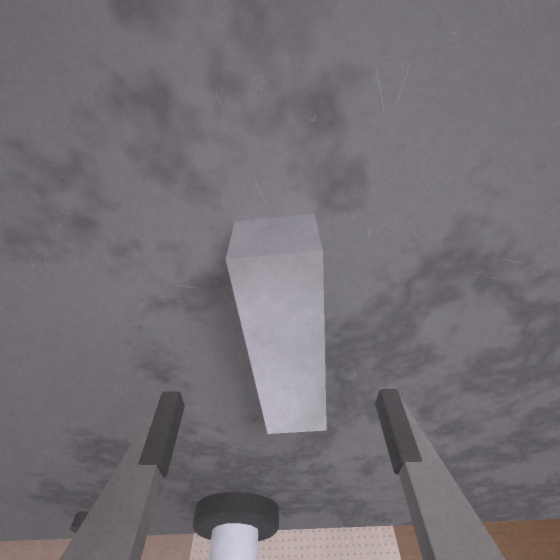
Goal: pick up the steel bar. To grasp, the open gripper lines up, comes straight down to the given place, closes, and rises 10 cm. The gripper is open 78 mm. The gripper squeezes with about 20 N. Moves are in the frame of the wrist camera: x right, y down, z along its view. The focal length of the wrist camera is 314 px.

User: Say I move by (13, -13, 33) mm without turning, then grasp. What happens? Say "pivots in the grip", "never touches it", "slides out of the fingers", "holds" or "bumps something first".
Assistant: holds
